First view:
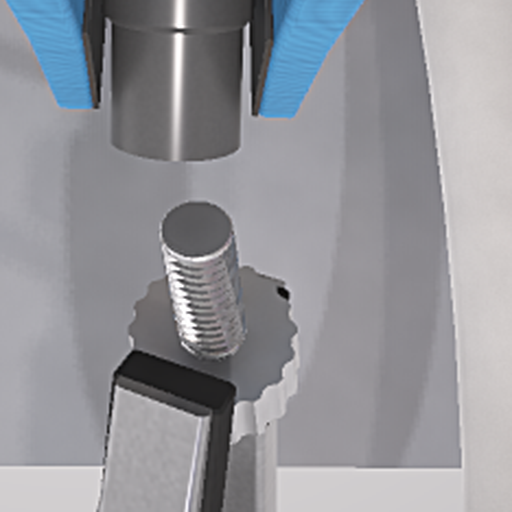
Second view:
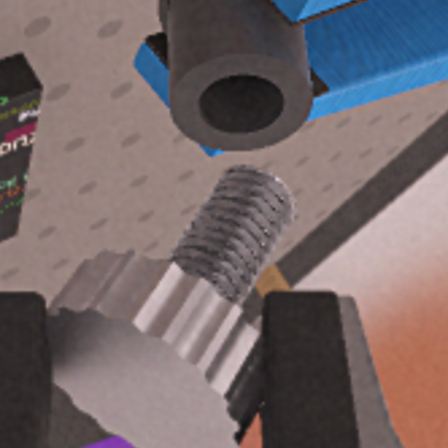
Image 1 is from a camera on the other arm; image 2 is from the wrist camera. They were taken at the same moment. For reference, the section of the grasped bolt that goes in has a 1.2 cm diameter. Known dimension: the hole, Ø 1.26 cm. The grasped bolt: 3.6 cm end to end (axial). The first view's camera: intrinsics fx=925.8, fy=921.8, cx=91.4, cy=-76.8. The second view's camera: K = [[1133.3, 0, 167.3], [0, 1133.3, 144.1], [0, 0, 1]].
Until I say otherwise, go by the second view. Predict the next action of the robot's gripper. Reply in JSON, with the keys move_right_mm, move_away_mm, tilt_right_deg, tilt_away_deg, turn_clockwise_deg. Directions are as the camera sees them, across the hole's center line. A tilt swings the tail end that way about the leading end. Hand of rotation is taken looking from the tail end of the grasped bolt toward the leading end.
{"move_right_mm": -1.7, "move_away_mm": -4.9, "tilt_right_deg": 29, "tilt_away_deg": 6, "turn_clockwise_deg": 0}
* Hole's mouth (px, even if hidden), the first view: (174, 139)
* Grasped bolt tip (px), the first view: (195, 228)
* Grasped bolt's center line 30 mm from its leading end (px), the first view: (213, 343)
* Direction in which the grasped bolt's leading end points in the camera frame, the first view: [-0.16, -0.84, -0.52]
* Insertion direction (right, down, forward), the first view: [0.02, -1.00, -0.08]
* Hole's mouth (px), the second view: (241, 105)
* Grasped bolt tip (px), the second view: (259, 194)
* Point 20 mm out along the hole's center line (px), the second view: (249, 214)
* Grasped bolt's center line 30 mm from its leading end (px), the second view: (156, 354)
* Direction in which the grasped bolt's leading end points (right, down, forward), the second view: [0.48, -0.64, 0.60]
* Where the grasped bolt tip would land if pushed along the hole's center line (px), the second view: (254, 126)
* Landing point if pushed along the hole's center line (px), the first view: (198, 148)
